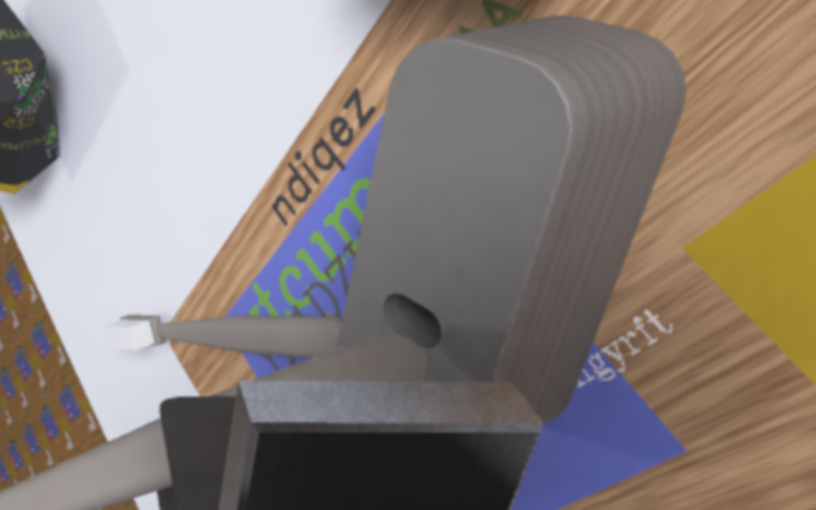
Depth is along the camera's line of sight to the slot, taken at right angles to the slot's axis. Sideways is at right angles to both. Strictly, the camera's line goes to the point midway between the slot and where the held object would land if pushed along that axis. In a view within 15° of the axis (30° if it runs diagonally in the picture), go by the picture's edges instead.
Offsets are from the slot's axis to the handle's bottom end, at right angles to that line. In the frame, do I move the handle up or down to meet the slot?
up
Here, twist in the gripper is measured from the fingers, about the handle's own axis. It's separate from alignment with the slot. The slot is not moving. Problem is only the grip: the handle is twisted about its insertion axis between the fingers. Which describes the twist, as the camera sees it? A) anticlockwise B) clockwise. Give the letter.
B
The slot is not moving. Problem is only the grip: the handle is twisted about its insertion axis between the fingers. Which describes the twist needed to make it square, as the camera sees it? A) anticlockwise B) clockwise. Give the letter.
A
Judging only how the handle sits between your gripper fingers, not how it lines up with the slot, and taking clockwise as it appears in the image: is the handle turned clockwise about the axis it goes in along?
Yes
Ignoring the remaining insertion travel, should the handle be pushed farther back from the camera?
Yes.
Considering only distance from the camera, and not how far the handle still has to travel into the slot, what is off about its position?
It is too close to the camera
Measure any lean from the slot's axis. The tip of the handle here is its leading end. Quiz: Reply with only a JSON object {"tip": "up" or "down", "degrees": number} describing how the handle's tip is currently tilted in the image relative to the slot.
{"tip": "down", "degrees": 3}
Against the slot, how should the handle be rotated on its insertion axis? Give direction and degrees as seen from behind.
Anticlockwise 23°
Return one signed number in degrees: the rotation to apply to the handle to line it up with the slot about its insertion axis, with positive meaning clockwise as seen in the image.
-23
